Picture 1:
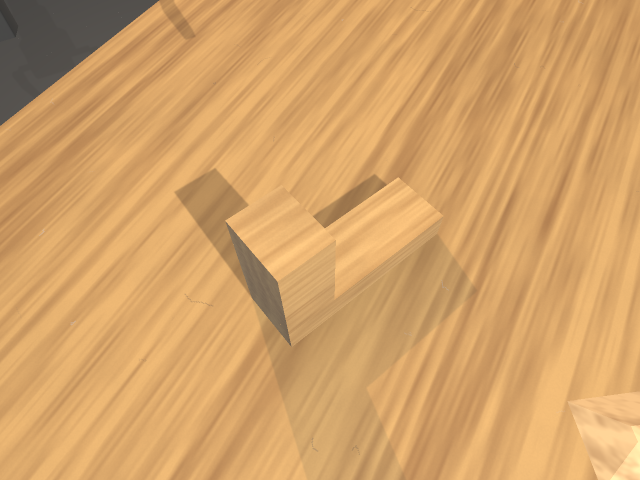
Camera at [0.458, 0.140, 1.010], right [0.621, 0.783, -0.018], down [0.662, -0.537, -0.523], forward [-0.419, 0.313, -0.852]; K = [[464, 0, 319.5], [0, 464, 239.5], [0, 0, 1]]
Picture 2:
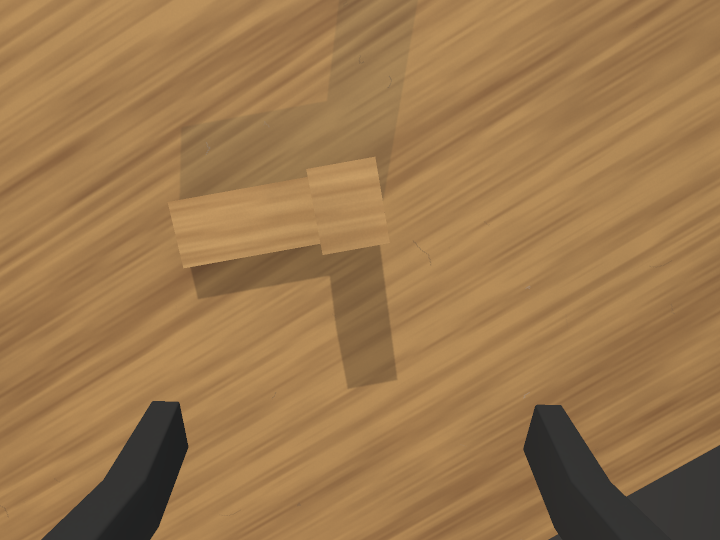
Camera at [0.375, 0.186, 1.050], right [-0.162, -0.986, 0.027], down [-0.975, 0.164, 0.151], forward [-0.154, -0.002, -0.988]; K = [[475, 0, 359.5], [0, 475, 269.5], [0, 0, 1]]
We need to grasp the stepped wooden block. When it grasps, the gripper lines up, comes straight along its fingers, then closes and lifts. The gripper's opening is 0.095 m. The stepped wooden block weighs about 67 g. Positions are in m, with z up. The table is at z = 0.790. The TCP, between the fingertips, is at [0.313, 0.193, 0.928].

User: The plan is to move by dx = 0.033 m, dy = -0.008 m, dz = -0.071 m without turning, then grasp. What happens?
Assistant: A finger catches its edge, and pushes it aside.
